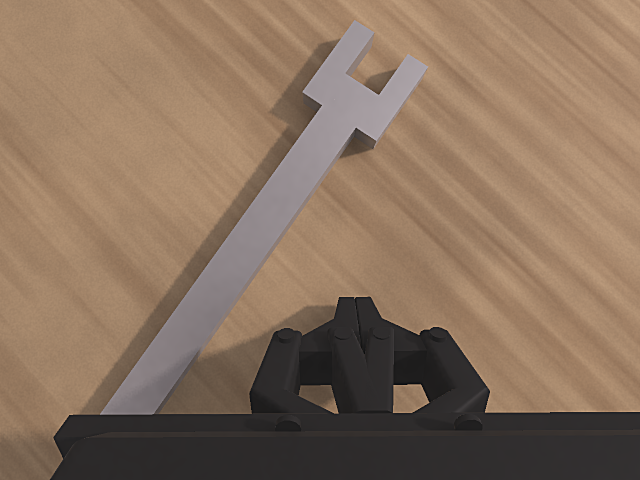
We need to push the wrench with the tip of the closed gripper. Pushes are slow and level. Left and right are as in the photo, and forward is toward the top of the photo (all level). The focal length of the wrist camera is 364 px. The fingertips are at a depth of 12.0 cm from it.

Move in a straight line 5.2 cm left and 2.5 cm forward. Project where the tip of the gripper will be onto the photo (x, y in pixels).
(200, 238)

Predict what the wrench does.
It slides, and turns clockwise by about 20° (seen from above).
